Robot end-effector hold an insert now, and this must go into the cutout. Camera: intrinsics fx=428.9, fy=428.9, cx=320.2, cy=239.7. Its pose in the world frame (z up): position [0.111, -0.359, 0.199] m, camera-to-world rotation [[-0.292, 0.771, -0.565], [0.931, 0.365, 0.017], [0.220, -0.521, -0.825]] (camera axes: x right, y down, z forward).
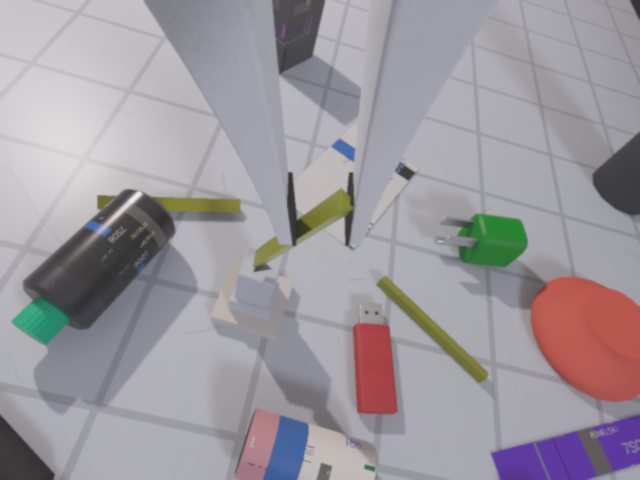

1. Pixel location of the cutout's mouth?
(261, 265)
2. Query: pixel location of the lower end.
(258, 260)
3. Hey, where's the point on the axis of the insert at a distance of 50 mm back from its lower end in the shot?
(312, 225)
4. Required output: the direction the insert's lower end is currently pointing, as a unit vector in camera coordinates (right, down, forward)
[-0.45, 0.26, 0.85]
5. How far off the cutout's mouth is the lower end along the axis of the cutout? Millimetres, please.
5.5 mm
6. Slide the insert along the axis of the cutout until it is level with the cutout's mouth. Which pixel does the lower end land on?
(257, 266)
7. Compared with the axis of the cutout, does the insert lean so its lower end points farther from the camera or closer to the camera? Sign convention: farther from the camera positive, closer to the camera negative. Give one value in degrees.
13
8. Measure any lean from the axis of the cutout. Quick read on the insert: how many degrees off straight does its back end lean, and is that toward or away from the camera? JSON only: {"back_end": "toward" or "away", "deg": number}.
{"back_end": "toward", "deg": 13}
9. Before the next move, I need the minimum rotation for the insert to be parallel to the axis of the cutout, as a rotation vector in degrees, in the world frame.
[18, -9, 0]
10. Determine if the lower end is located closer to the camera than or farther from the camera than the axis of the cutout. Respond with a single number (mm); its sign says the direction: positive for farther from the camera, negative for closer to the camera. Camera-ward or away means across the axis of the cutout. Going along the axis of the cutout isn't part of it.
-0.7
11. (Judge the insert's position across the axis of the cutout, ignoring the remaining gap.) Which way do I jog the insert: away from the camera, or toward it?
away
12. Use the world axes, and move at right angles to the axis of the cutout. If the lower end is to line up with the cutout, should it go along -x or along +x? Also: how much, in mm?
-x, 1.0 mm
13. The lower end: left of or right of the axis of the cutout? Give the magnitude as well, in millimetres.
left, 1.5 mm
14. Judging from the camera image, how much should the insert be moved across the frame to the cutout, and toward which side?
1.5 mm toward the right
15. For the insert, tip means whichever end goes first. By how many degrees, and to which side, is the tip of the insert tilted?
16° to the left
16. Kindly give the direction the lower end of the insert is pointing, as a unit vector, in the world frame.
[-0.15, -0.31, -0.94]
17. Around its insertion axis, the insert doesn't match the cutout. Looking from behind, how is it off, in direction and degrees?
Counter-clockwise by 12°
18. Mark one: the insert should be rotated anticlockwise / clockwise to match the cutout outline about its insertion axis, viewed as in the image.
clockwise
